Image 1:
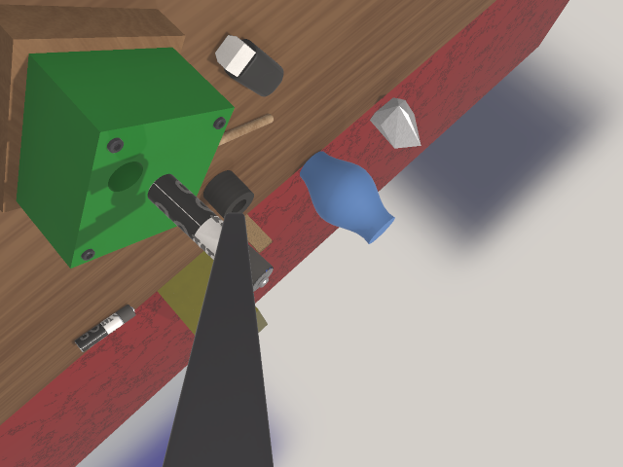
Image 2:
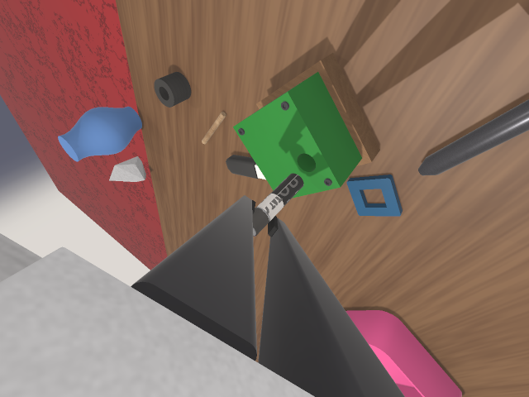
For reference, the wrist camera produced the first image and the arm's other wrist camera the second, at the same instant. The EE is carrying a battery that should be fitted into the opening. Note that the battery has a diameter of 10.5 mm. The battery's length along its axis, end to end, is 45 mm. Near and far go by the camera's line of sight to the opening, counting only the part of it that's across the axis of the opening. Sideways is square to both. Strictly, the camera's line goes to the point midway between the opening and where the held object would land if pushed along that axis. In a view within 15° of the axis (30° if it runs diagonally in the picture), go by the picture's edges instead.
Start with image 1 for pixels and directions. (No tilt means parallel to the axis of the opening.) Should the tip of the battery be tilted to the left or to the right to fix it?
The tip should be tilted to the right.
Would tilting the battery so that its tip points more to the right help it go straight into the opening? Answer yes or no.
yes
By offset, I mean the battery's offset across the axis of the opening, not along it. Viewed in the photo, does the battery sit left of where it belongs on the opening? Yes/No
No
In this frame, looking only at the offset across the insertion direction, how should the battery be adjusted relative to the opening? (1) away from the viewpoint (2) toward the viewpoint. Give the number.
1
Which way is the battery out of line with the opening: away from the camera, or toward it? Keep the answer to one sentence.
It is out of line toward the camera.
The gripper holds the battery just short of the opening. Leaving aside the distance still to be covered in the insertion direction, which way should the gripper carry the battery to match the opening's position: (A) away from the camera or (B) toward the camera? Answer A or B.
A
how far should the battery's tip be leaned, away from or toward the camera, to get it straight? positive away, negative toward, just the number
+2°
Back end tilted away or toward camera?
away
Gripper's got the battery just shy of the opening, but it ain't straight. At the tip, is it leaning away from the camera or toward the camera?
Toward
